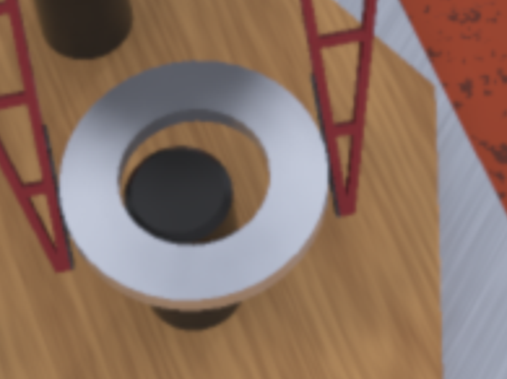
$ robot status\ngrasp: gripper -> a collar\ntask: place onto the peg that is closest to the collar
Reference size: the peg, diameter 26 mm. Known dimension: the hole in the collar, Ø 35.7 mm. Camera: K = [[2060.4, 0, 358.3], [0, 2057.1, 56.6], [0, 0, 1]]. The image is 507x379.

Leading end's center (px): (195, 187)
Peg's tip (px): (177, 190)
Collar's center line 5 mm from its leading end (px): (194, 178)
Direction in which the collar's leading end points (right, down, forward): [0.01, 0.50, 0.86]
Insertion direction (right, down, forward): [0.01, 0.50, 0.86]
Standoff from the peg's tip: 1 mm
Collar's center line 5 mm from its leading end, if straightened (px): (194, 178)
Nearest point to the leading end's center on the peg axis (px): (177, 188)
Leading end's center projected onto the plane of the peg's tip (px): (196, 190)
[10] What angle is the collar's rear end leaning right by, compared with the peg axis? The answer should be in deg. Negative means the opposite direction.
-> 0
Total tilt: 0 degrees
